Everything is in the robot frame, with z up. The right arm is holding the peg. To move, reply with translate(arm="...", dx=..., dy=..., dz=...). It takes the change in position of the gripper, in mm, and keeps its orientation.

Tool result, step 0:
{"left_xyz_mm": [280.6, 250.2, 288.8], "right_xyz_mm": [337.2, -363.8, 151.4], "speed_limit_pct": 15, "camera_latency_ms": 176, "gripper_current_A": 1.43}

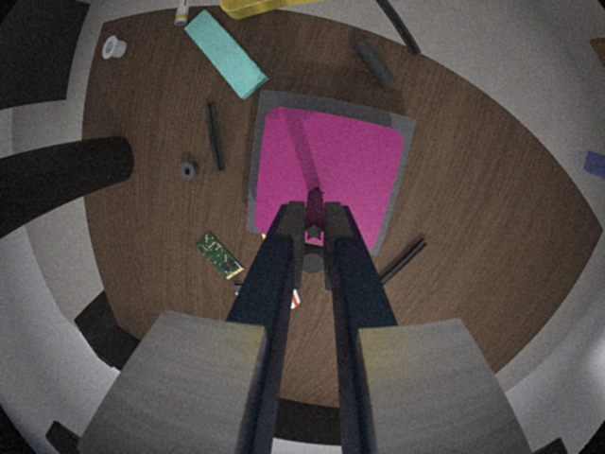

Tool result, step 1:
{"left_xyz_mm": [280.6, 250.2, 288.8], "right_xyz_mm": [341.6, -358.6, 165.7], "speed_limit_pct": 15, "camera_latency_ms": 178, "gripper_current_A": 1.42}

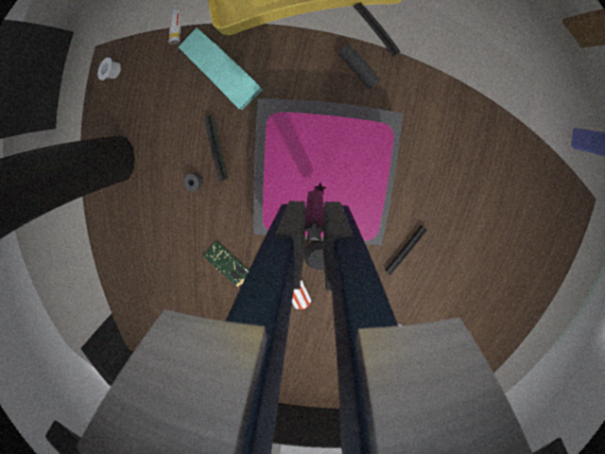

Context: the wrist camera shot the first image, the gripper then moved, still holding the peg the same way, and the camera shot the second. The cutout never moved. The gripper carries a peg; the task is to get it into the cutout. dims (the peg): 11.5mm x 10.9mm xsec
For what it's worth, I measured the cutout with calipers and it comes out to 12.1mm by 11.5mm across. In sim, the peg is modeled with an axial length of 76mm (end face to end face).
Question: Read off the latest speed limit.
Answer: 15%
